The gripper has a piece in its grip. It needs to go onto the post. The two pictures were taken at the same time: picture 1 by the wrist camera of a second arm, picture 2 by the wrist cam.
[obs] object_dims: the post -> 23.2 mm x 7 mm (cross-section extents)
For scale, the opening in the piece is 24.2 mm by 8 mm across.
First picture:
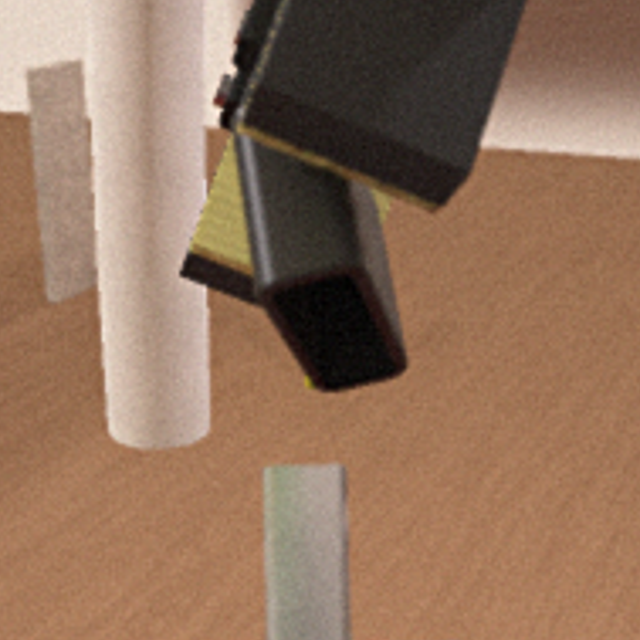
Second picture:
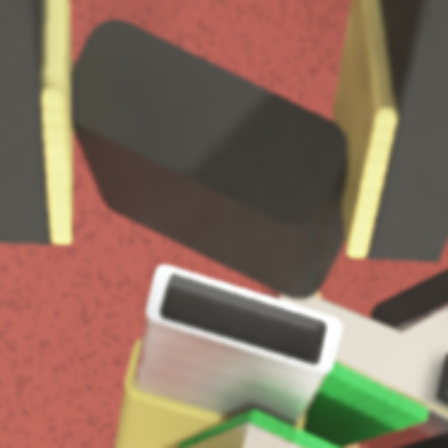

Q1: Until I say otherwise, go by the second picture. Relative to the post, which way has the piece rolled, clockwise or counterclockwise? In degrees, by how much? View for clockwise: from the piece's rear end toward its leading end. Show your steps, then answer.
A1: Across its leading end, its midline runs from [113, 158] to [333, 266]
Matched to the post, that would run from [103, 185] to [343, 239]
So it's rolled about 13° clockwise
So: 13° clockwise
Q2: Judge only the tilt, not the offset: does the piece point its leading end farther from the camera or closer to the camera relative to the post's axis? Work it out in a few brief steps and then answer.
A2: Leading end at [222, 212]
10 mm back along its center line: [213, 169]
If it were straight, that would be at [236, 163]
The difference has a component of 12.5 px closer to the camera
At about 9.32 px/mm, that's 12.5 / 9.32 = 1.3 mm
Its rear end leans asin(1.3 / 10) = 7° that way, so its leading end points farther from the camera
So: farther
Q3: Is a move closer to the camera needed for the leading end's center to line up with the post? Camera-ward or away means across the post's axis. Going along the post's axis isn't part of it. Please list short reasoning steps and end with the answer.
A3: The second picture: leading end at [222, 212], post at [245, 319]
The first picture: leading end at [338, 336], post at [304, 485]
Let g be the gap along the axis, d the offset away from the second picture's camera, and s the offset to the right in the second picture
s ≈ -6.1 mm
In the second picture it looks 9.4 mm out along the axis: 0.42 g + 0.91 d + 0.04 s = 9.4
In the first picture it looks 14.6 mm out along the axis: 0.99 g + 0.01 d + 0.15 s = 14.6
Solving: g = 15.6 mm, d = 3.4 mm
So: yes
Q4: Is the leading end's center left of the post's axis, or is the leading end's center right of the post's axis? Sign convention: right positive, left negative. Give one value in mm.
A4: -6.1
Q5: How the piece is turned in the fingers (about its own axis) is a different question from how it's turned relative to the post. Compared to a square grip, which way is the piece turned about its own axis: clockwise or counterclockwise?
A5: clockwise
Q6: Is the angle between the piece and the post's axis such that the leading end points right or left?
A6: right
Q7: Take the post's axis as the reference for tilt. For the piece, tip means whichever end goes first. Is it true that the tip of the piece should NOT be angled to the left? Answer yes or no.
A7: no
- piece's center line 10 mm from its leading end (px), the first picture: [323, 249]
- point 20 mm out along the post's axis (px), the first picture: [299, 276]
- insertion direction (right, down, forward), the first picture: [0.02, 0.99, -0.16]
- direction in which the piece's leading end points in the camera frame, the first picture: [0.14, 0.93, -0.35]
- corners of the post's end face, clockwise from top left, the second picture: [158, 263], [342, 321], [329, 374], [144, 317]
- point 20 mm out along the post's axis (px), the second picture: [274, 241]
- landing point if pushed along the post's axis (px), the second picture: [205, 276]
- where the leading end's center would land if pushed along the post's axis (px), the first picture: [343, 493]
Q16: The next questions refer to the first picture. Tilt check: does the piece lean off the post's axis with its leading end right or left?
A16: right
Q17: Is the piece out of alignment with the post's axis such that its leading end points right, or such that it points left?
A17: right
